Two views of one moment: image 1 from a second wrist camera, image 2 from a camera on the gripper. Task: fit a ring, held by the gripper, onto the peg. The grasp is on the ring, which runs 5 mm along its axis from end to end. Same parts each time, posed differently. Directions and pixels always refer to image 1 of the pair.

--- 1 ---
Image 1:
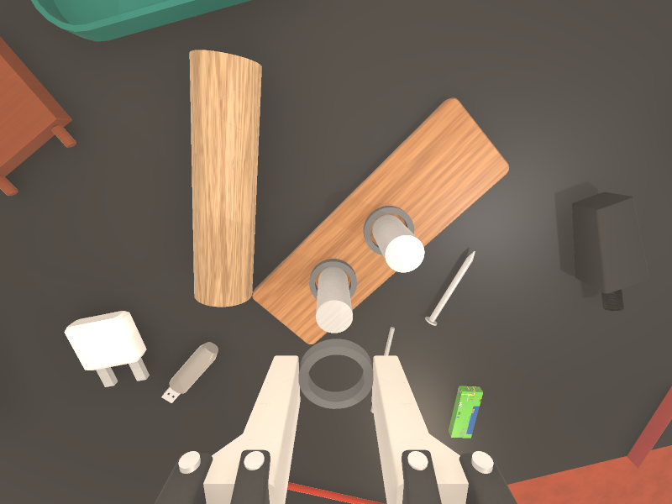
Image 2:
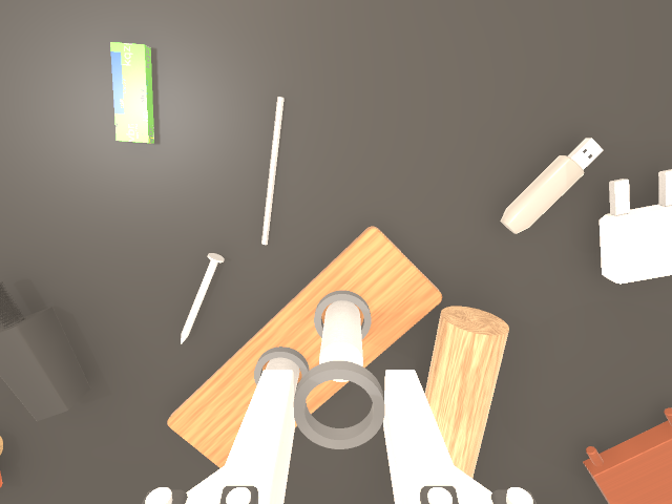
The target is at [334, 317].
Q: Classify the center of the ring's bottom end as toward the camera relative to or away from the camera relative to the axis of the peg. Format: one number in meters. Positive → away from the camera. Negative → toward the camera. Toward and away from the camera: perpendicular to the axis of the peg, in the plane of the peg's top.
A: +0.0052
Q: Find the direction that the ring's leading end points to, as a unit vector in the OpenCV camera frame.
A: [-0.02, -0.32, 0.95]
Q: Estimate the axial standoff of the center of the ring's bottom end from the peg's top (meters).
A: 0.0310

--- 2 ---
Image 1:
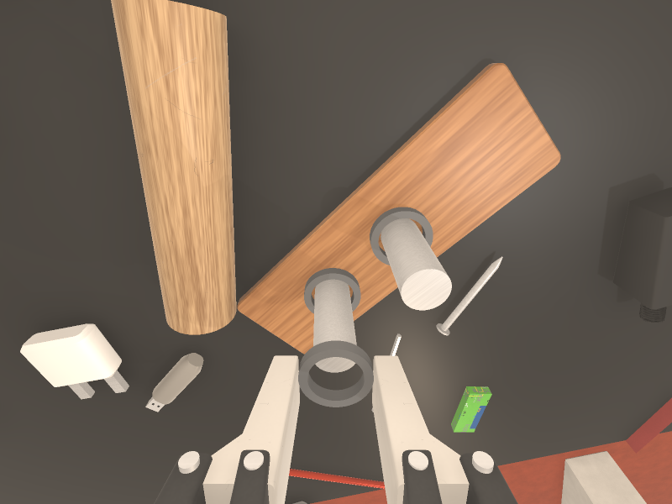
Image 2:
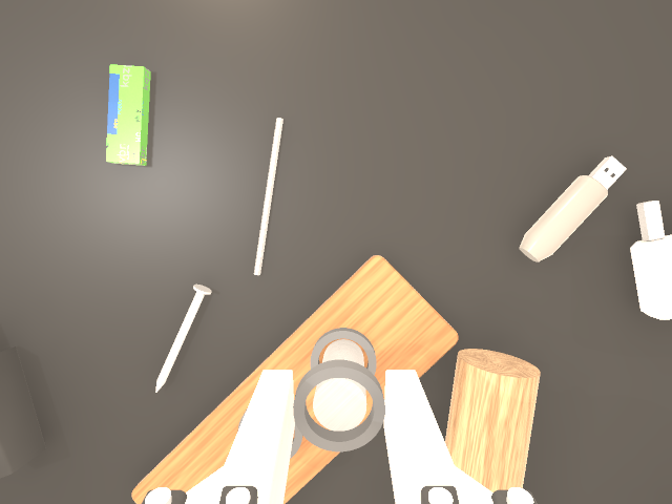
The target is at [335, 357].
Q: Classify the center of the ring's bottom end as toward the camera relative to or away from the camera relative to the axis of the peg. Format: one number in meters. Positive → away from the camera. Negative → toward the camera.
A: +0.0031
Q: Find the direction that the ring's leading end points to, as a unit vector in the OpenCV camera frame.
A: [0.00, -0.39, 0.92]
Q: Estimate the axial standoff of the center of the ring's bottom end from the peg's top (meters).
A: 0.0033

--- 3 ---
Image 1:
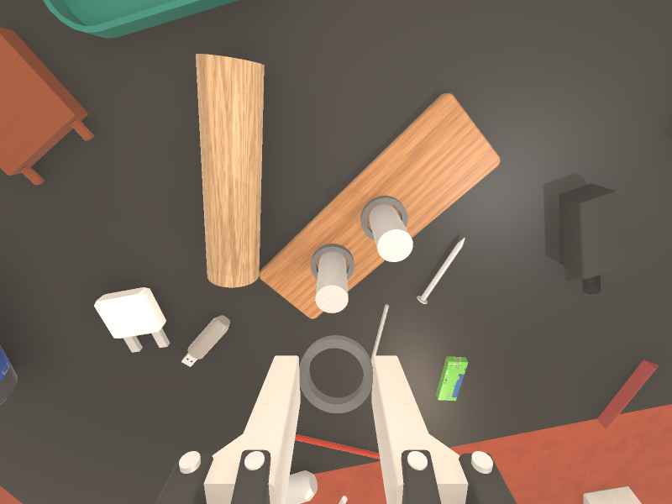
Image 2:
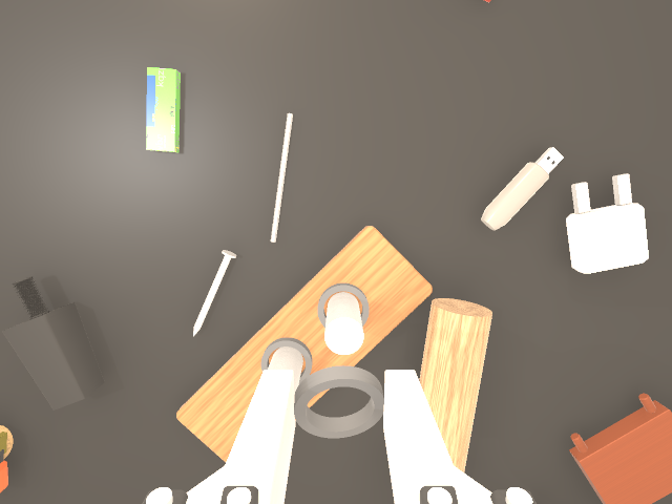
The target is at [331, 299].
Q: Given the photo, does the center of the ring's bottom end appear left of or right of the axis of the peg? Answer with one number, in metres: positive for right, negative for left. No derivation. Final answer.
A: +0.0025
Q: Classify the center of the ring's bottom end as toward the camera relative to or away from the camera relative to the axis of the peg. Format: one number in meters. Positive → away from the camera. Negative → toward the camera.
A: -0.0004
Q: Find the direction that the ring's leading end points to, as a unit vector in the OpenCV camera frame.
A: [0.09, -0.03, 1.00]
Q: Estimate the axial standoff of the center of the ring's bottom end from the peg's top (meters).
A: 0.0509

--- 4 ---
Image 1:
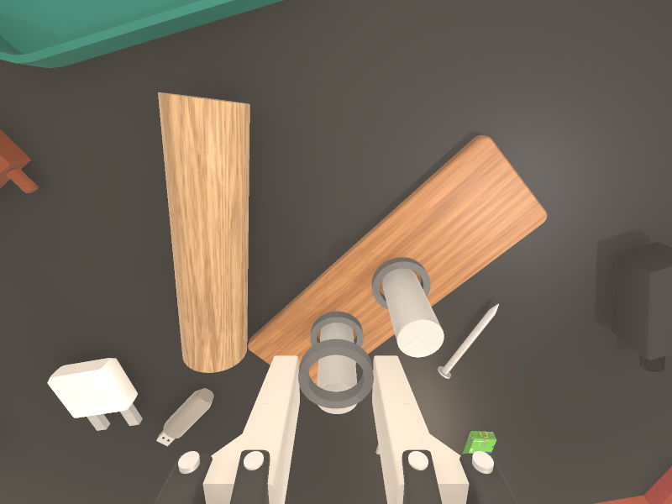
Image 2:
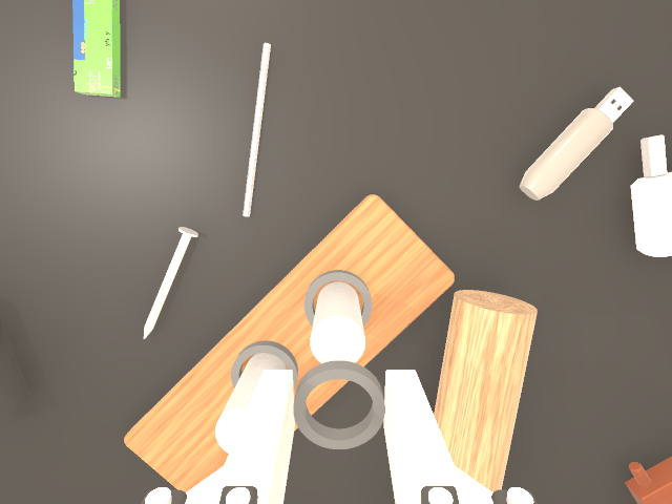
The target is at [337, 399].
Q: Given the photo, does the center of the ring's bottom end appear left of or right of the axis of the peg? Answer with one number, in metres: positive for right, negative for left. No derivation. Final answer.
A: -0.0004
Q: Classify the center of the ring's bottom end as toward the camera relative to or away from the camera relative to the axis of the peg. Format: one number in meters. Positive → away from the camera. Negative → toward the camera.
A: -0.0183
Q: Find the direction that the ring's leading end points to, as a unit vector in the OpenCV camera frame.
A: [0.00, -0.33, 0.95]
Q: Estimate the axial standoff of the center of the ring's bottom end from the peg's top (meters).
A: 0.0022

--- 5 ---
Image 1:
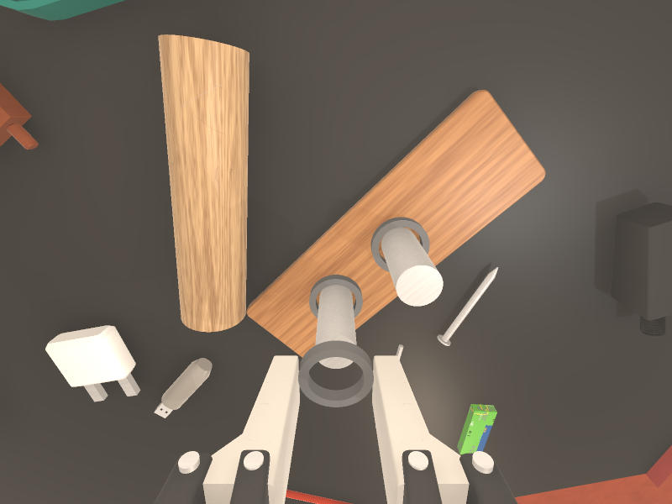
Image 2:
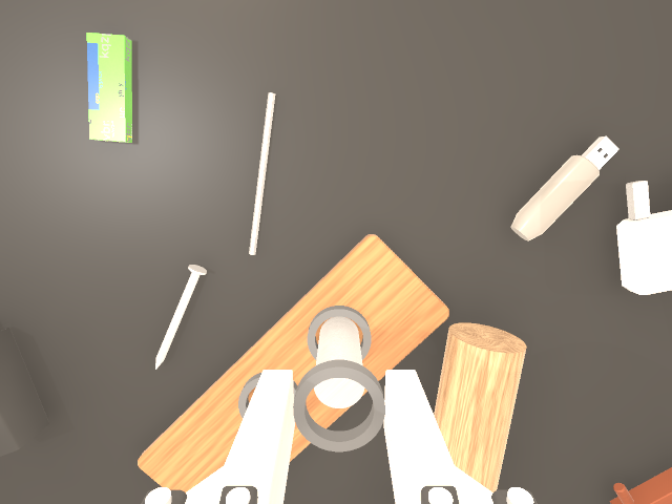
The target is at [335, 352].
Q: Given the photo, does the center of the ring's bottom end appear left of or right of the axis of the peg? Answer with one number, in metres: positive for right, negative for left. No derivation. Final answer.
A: 0.0000
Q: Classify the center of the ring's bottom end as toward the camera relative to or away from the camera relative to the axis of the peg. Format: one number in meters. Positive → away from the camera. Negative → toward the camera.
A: 0.0000
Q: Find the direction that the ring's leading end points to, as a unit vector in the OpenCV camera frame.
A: [0.00, -0.39, 0.92]
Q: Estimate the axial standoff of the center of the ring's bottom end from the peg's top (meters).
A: 0.0097
